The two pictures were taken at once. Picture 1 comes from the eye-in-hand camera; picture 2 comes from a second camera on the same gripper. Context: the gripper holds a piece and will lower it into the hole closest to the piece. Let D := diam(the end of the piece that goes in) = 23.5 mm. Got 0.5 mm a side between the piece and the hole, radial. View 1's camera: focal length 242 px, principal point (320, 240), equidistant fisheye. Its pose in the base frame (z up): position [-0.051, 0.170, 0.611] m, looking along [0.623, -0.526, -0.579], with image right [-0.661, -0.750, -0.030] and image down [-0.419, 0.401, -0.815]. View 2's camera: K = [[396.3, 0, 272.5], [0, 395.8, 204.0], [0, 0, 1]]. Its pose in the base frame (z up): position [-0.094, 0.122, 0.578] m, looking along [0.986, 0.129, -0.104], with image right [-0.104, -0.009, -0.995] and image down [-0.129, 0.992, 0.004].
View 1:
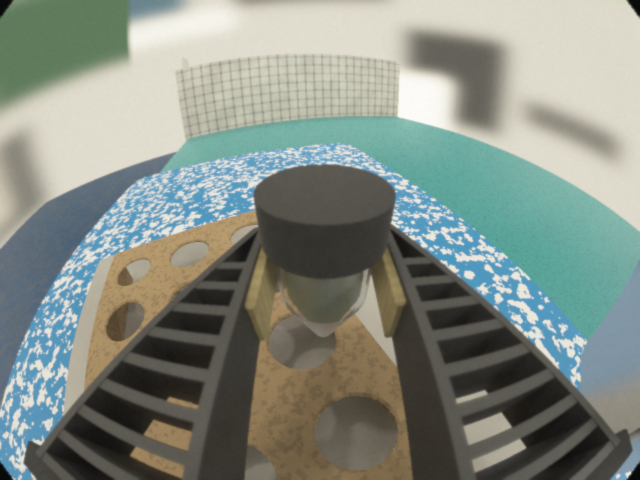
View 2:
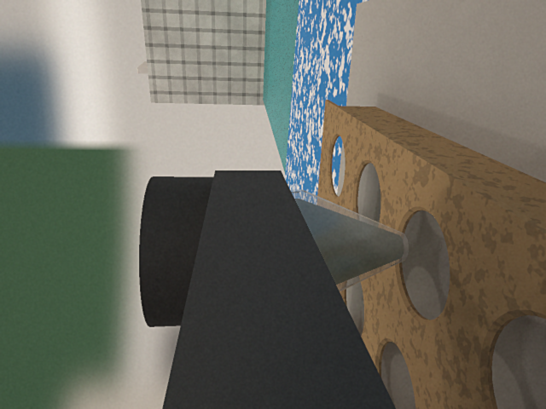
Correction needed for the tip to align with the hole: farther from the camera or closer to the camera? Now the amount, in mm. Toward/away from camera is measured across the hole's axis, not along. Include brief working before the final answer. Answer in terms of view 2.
View 2: tip at (402, 246), hole at (418, 264)
View 1: tip at (323, 329), hole at (301, 338)
Let g be the gap along the axis, d the offset away from view 2's camera, and s the offset downward in view 2
s ≈ -3.8 mm
In view 2 it looks 2.9 mm out along the axis: 0.9 g + 0.43 d + 0.01 s = 2.9
In view 1 it looks 7.5 mm across the axis (right is positive): -0.72 d - 0.7 s = 7.5
Solving: g = 6.5 mm, d = -6.7 mm
Answer: 6.7 mm farther
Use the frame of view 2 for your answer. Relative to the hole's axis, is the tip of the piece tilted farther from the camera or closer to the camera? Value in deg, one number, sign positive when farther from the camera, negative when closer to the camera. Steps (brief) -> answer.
Tip at (402, 246)
50 mm back along its center line: (154, 250)
If it were straight, that would be at (155, 250)
The difference has a component of 1.6 px closer to the camera
At about 1.0 px/mm, that's 1.6 / 1.0 = 1.6 mm
Its rear end leans asin(1.6 / 50) = 2° that way, so its tip points farther from the camera
Answer: +2
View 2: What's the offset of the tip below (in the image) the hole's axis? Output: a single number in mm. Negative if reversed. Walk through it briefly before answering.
Tip at (402, 246), hole at (418, 264)
Gap along the axis ≈ 6.6 mm
Pushed straight in, it lands at (432, 246)
Its miss has a component of 17.6 px up in the image
Scale that way ≈ 4.64 px/mm
Offset = 17.6 / 4.64 = 3.8 mm
Answer: -3.8
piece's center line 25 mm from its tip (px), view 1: (323, 277)
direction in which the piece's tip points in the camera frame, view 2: [0.99, 0.00, 0.13]
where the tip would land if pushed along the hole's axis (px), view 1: (323, 339)
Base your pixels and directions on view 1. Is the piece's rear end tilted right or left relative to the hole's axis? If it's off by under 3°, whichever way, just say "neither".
neither
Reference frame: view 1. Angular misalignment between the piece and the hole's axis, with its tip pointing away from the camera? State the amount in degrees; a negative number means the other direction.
+1
